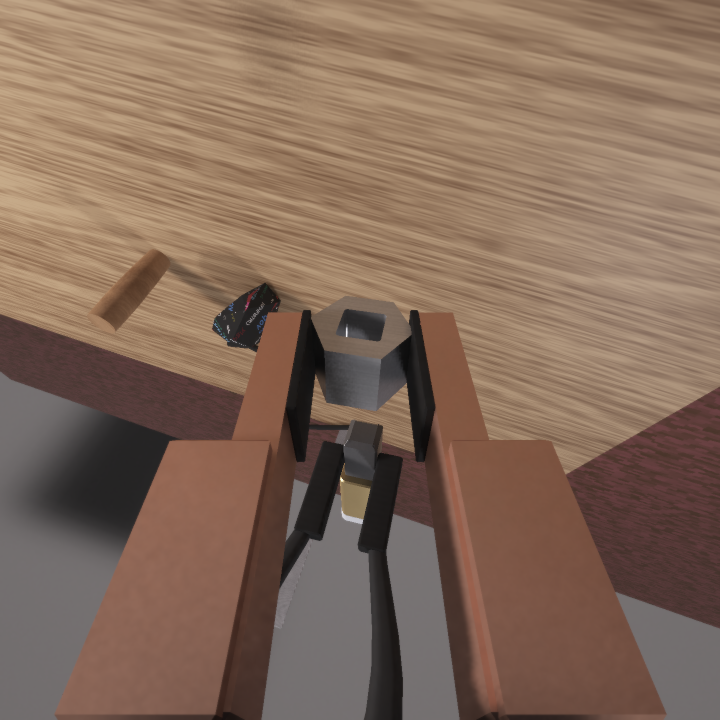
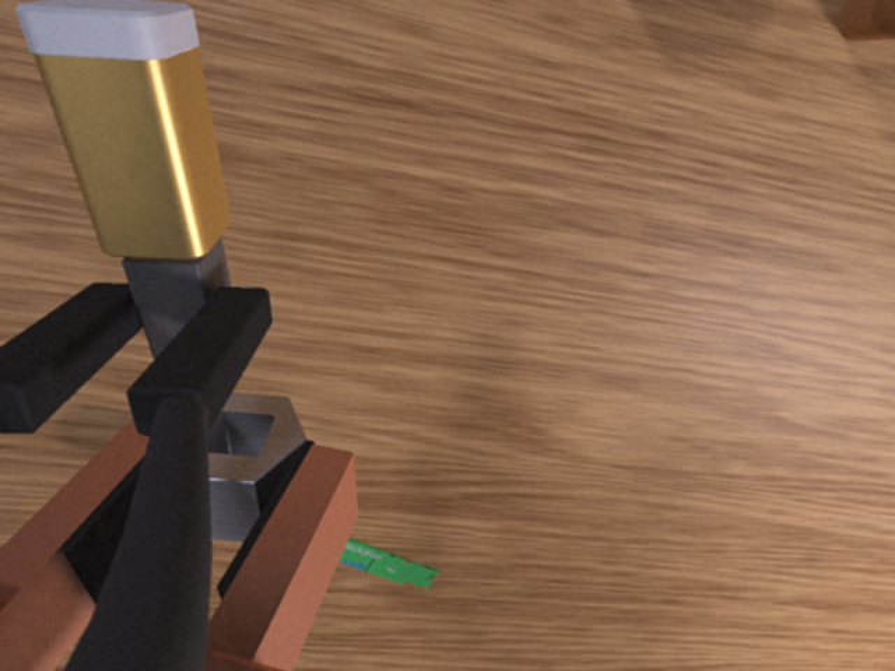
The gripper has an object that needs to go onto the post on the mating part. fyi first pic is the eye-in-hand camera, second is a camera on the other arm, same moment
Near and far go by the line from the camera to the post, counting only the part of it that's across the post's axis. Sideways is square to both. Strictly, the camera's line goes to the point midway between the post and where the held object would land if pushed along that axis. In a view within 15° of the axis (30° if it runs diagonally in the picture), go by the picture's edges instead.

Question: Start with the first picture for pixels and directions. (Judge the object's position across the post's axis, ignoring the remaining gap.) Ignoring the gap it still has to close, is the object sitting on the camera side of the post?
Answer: No
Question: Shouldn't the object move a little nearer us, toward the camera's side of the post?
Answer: Yes
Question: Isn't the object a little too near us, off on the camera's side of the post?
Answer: No
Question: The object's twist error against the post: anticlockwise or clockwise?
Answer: The twist error is anticlockwise.
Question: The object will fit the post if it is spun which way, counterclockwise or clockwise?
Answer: clockwise
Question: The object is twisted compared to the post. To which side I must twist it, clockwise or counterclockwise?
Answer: Clockwise
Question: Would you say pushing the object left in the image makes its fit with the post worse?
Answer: Yes
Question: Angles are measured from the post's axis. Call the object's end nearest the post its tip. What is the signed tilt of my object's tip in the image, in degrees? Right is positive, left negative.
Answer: -2°
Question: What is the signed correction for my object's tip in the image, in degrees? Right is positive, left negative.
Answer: 2°
